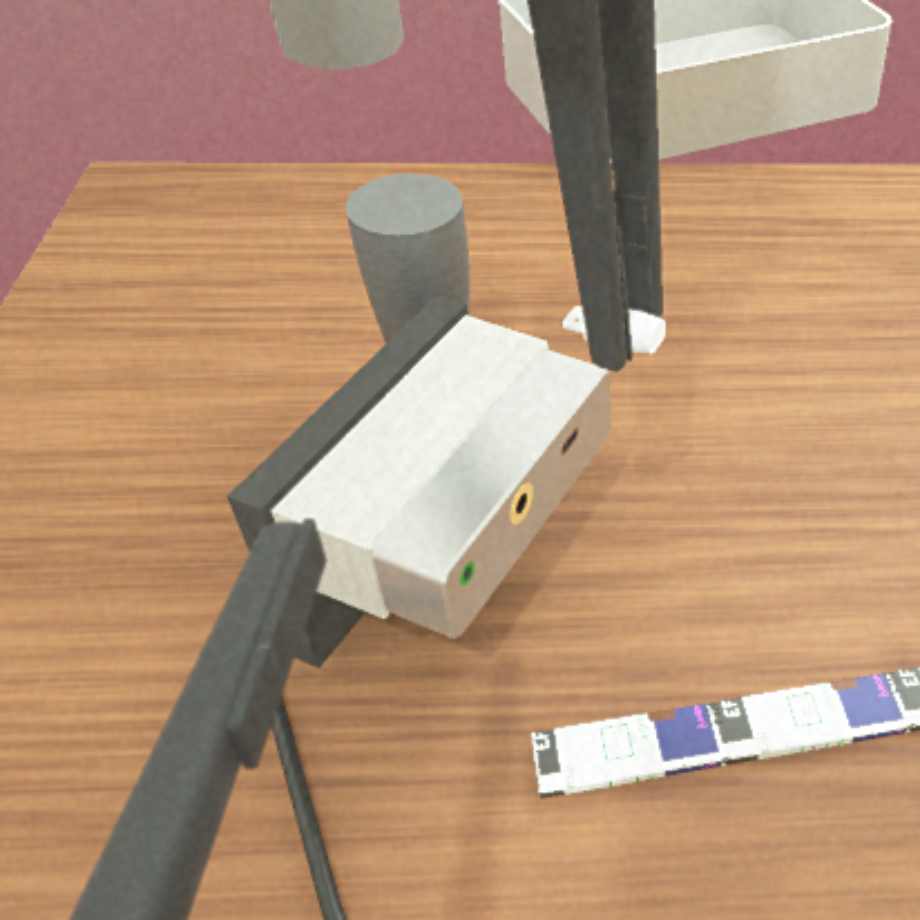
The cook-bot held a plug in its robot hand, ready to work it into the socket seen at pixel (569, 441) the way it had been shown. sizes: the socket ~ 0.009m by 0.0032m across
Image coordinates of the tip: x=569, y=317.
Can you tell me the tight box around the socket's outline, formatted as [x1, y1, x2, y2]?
[562, 429, 577, 452]
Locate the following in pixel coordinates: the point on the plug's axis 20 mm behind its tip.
x=639, y=332
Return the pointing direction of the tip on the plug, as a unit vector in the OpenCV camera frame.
[-0.91, -0.26, 0.32]
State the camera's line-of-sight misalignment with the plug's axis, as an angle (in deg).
63 deg
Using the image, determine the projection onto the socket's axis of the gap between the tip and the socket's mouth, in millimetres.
2 mm
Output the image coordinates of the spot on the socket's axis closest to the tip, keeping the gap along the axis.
x=575, y=443
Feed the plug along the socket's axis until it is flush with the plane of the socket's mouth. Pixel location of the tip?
x=563, y=315
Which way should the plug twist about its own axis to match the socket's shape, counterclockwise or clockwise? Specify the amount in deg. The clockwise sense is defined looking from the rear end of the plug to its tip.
Unclear from this view: somewhere between 23 deg clockwise and 10 deg counterclockwise. A closer look or another angle would help.
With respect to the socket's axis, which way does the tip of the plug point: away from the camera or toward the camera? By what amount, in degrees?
Away, 3 deg
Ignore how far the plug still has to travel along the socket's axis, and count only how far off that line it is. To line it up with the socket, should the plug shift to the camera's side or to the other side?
the other side
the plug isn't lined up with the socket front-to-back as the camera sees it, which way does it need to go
back, away from the camera
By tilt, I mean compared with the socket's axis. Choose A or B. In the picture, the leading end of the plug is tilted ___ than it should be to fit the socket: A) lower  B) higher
A
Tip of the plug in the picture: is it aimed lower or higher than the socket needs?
lower
